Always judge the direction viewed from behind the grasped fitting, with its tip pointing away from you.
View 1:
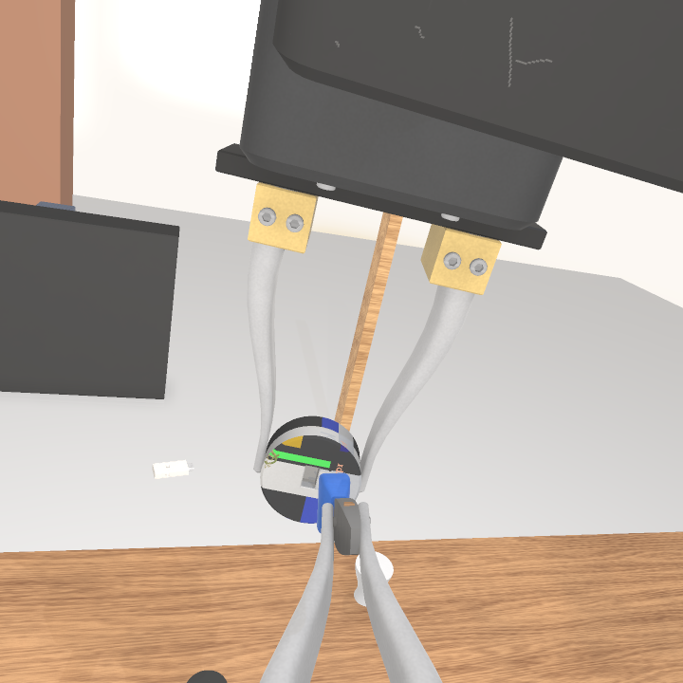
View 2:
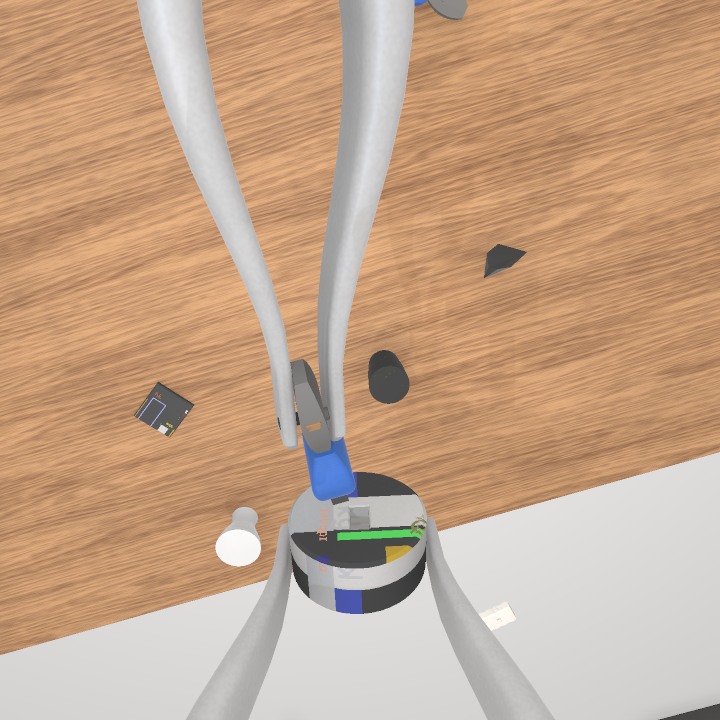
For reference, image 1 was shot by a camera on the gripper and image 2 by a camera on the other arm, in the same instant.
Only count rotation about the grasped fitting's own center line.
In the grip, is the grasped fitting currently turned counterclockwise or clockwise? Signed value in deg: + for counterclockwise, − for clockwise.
-4
